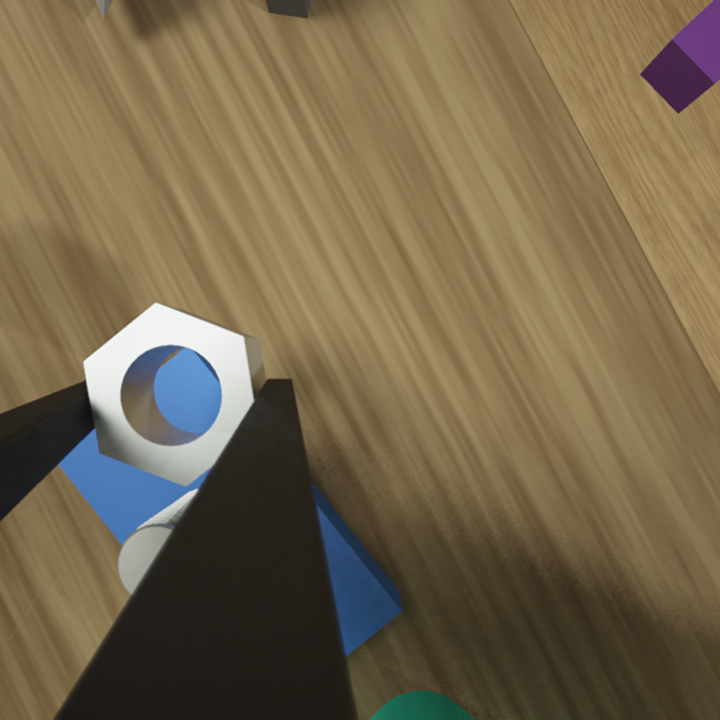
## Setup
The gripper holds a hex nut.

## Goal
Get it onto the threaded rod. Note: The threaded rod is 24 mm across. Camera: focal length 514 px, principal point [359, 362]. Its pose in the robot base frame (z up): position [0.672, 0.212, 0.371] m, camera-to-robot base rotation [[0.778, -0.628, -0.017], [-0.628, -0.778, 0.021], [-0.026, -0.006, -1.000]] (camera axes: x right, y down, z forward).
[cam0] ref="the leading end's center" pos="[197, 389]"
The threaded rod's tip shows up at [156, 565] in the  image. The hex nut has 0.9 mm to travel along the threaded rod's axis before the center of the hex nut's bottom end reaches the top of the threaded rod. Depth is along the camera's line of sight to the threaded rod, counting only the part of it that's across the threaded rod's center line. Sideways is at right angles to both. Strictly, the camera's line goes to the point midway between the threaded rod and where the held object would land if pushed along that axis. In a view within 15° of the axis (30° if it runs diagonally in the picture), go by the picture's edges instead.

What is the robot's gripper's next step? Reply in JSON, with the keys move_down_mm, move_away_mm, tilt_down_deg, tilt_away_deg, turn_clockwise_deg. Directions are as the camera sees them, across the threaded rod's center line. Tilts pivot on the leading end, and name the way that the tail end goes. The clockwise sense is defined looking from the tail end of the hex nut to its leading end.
{"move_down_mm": 37.1, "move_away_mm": 34.8, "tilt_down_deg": -2, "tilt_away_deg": 1, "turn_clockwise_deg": 0}
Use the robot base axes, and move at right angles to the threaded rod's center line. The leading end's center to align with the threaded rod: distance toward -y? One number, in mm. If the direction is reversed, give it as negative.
+31.1
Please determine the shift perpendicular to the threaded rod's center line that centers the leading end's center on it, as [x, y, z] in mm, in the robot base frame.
[-40.3, -31.1, 0.0]
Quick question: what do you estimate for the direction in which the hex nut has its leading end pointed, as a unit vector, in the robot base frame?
[0.00, 0.04, -1.00]
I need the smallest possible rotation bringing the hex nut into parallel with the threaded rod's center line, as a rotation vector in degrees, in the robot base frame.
[-2, 0, 0]
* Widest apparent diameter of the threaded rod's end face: 78 px
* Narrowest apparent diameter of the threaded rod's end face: 76 px
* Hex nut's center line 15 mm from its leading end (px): [178, 393]
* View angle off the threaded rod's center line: 30°
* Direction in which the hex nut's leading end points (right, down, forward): [0.00, -0.02, 1.00]
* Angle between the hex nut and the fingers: 16°
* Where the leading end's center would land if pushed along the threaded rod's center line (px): [199, 389]
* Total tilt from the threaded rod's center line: 2°
